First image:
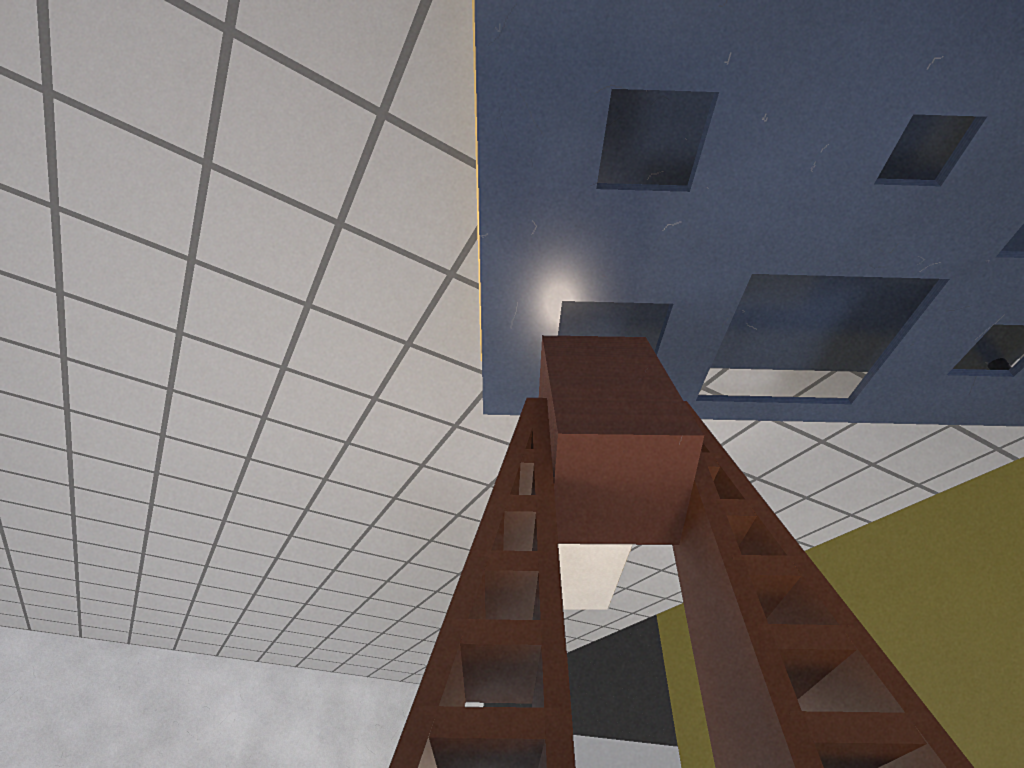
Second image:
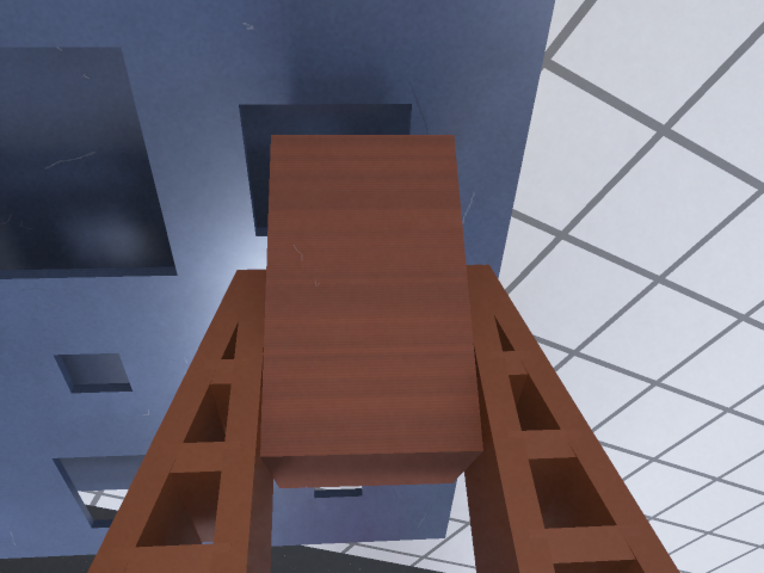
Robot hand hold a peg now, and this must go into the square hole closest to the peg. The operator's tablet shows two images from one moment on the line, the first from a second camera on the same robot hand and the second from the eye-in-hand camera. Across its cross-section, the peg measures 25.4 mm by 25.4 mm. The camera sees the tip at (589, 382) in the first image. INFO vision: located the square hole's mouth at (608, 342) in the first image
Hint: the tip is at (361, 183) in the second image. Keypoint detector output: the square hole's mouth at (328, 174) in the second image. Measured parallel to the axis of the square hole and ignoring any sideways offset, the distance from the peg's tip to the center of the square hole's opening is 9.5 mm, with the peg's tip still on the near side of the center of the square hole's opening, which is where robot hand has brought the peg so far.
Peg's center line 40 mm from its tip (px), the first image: (618, 480)
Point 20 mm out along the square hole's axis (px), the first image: (618, 402)
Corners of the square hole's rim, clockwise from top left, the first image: (562, 300), (673, 303), (649, 378), (552, 375)
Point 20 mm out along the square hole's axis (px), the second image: (329, 254)
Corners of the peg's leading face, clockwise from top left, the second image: (271, 134), (454, 134), (433, 223), (285, 224)
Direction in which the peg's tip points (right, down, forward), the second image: [-0.04, -0.92, 0.40]
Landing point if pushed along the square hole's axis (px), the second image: (359, 149)
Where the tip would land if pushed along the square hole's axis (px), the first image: (586, 355)
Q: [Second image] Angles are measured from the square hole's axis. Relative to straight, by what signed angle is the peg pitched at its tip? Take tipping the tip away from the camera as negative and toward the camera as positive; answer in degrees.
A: +21°
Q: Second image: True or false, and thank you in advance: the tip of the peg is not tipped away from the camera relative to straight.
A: True
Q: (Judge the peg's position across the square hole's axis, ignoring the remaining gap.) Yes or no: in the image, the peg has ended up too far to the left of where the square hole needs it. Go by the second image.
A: No
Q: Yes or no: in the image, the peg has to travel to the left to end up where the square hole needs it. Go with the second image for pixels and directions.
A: Yes
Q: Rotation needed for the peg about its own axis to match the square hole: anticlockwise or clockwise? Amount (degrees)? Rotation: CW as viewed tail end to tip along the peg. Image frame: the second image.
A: 0 deg
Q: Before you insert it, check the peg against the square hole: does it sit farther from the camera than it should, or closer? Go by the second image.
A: Closer
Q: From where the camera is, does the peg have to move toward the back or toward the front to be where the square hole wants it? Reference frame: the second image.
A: back
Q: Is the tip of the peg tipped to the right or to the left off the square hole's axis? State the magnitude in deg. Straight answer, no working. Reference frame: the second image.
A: Right, 1 deg
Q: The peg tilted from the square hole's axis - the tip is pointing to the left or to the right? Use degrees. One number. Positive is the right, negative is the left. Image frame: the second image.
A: +1
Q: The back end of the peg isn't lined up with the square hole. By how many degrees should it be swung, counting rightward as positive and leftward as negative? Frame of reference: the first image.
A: -5°
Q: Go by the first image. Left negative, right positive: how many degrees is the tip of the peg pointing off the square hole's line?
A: -5°
